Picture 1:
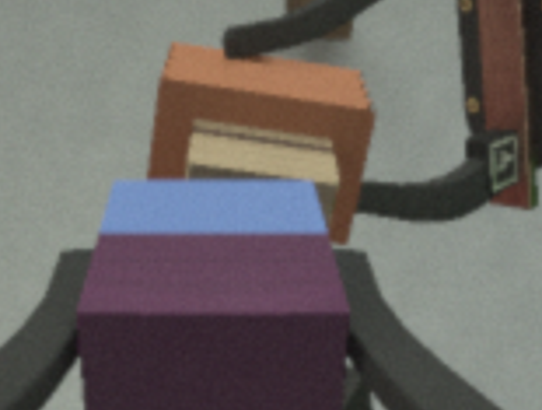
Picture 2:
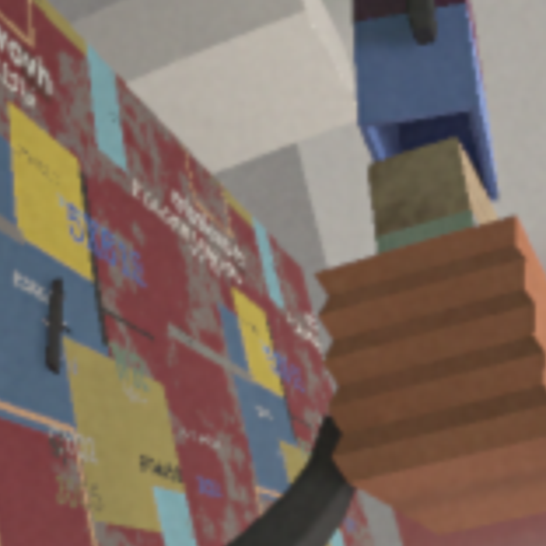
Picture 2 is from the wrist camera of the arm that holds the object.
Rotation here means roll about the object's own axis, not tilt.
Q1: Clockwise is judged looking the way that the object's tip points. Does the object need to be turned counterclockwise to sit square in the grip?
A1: no
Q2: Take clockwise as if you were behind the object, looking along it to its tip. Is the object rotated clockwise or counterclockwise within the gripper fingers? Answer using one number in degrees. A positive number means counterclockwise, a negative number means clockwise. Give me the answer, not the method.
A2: +15
